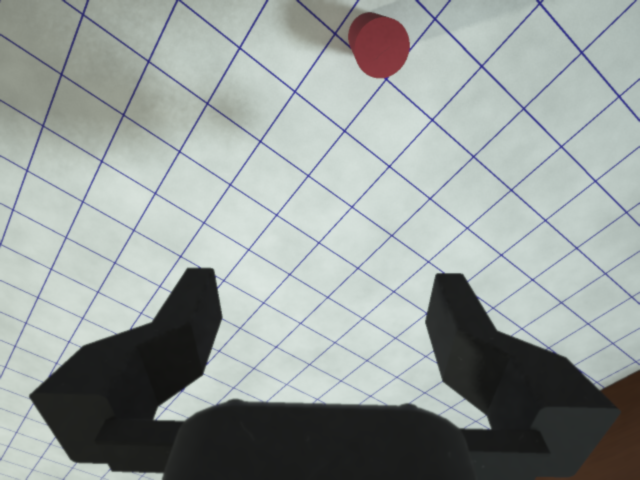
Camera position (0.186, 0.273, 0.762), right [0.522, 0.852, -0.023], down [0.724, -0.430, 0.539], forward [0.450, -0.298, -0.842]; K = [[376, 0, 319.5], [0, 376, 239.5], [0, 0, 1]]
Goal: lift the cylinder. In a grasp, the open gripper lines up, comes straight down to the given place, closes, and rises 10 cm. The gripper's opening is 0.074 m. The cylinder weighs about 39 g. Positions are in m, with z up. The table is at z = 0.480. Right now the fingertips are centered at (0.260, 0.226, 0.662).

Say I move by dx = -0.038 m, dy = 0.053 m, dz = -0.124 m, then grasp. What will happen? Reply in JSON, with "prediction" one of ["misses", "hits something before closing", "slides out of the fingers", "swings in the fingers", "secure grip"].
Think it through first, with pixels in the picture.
Open fingertips: (306, 58) and (443, 60)
Their height above the table: 0.058 m
Way in: clear.
The fingers overlap it by 0.020 m from their tips.
Width at the pads: 0.026 m
Once gripped, the pads press on it head-on.
Weight: about 39 g
Center of mass: (374, 41), 0.006 m horizontally from the middle of where it's gripped
The pads can hold that.
Answer: {"prediction": "secure grip"}

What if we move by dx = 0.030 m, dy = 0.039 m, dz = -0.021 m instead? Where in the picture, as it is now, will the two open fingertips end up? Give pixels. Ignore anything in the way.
(352, 271) and (536, 275)

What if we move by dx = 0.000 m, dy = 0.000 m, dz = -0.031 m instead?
(237, 245) and (413, 249)
